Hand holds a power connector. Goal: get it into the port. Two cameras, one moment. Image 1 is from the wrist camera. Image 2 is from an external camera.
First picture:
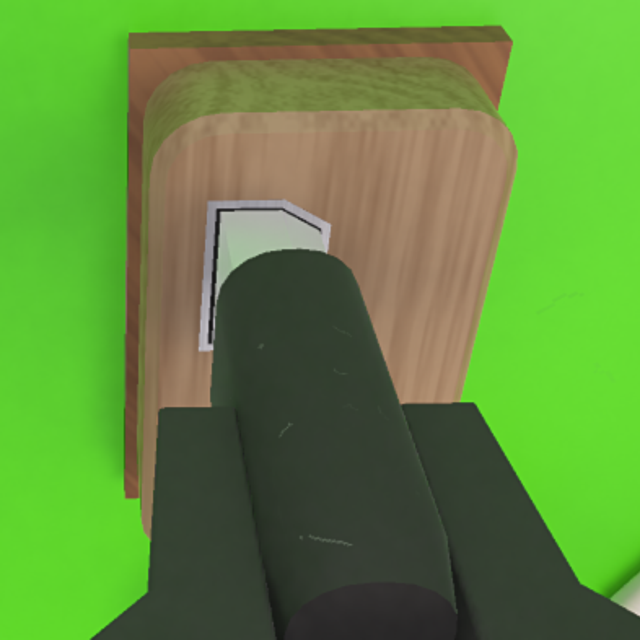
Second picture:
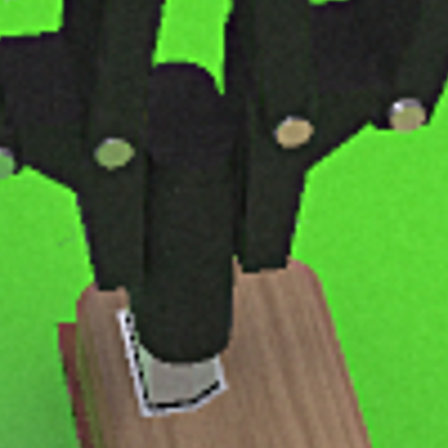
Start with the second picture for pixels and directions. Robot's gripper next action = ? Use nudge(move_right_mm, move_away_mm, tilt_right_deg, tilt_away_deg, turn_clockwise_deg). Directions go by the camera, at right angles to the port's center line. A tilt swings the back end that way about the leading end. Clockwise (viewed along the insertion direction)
nudge(0.0, -0.3, 0, 0, 0)
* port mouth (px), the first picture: (263, 278)
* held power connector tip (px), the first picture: (264, 277)
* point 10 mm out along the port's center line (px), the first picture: (277, 339)
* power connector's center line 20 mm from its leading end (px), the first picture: (296, 408)
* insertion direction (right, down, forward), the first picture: [0.00, -0.58, 0.81]
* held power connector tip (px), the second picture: (173, 356)
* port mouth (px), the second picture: (173, 358)
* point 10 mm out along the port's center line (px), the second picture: (175, 310)
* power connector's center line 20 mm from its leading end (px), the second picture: (177, 259)
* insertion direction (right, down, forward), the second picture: [-0.01, 0.79, 0.61]
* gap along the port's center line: 0.2 mm
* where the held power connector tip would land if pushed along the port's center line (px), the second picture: (173, 356)
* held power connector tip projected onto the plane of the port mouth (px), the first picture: (264, 276)
